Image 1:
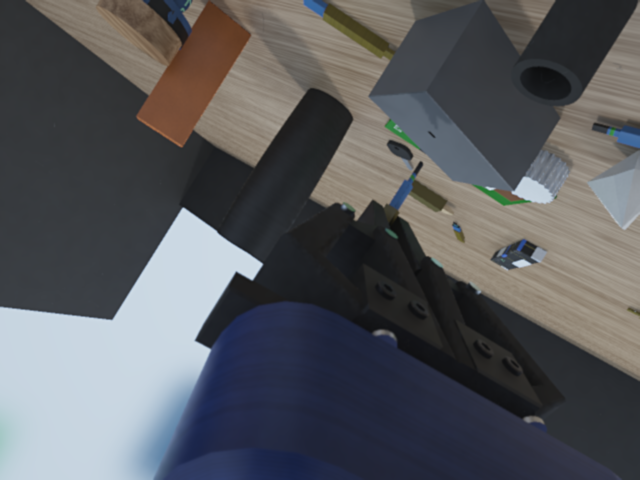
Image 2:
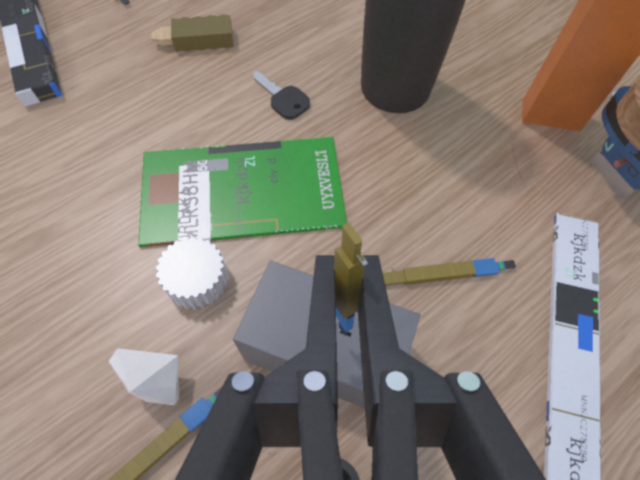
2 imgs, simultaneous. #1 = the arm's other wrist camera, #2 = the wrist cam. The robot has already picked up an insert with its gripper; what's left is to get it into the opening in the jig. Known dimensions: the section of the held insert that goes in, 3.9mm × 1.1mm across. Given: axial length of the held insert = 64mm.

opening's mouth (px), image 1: (431, 134)
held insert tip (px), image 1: (421, 162)
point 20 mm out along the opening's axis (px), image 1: (404, 177)
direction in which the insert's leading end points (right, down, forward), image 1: [0.52, -0.85, -0.09]
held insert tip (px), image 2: (342, 330)
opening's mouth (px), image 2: (345, 333)
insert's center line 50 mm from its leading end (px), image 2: (349, 261)
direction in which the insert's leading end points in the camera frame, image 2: [0.00, 0.51, 0.86]
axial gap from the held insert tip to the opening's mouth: 12.2 mm
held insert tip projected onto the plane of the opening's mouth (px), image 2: (340, 339)
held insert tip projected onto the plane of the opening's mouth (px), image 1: (438, 136)
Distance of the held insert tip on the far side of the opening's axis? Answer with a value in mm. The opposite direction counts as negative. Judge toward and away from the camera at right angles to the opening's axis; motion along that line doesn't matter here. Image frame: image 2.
-2.9
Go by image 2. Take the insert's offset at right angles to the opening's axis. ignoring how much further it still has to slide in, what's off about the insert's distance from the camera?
it's too close
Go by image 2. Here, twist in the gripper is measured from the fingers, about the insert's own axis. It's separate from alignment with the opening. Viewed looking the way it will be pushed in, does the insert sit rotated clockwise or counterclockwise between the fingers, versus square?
counterclockwise
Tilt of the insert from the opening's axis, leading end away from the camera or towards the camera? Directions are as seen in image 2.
towards
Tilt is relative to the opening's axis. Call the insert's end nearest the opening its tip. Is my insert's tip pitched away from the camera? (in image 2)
No.
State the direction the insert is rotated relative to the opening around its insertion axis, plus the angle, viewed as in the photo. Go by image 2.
clockwise, 39°
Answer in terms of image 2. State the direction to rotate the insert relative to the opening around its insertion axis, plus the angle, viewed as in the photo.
counterclockwise, 39°
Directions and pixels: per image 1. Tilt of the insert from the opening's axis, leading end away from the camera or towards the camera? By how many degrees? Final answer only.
towards, 5 deg
